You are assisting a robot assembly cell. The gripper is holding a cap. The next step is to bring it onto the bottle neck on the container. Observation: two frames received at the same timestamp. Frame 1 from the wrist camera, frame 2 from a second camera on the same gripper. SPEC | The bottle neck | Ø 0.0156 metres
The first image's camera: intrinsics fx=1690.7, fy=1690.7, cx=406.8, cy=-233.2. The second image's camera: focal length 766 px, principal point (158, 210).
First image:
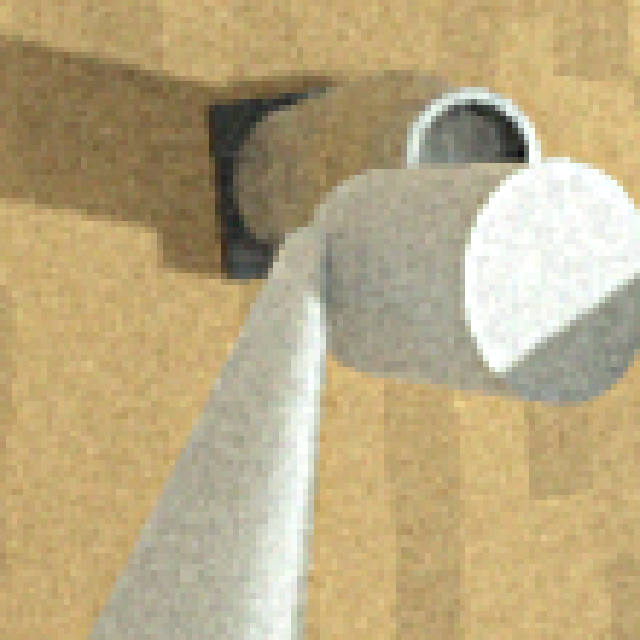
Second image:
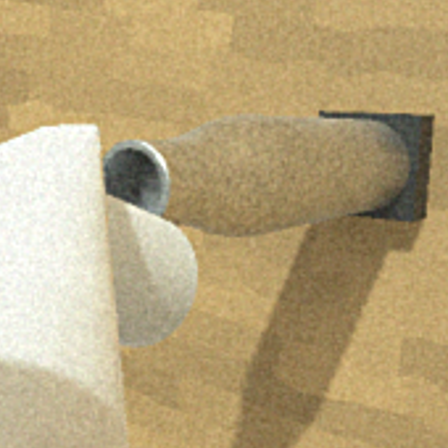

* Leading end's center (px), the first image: (386, 270)
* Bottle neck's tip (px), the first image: (474, 159)
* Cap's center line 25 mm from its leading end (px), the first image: (529, 278)
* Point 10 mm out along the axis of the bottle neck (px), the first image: (499, 156)
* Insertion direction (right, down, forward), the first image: [-0.22, 0.25, 0.94]
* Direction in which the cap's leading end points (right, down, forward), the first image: [-0.52, 0.22, 0.83]
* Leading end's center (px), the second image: (140, 280)
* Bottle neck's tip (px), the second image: (130, 186)
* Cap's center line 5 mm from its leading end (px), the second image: (122, 275)
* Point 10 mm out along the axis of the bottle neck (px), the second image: (91, 189)
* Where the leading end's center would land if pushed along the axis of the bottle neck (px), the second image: (174, 271)
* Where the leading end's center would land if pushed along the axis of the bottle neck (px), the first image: (367, 268)
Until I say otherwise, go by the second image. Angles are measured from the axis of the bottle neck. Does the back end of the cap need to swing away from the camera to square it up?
Yes
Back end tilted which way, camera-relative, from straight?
Toward the camera.
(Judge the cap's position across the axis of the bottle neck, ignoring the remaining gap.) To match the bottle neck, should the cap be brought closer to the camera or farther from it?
Farther
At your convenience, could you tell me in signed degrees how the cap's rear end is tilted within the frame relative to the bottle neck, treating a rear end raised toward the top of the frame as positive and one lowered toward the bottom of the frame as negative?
+16.9°
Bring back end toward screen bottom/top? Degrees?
Toward screen bottom, 16.9°
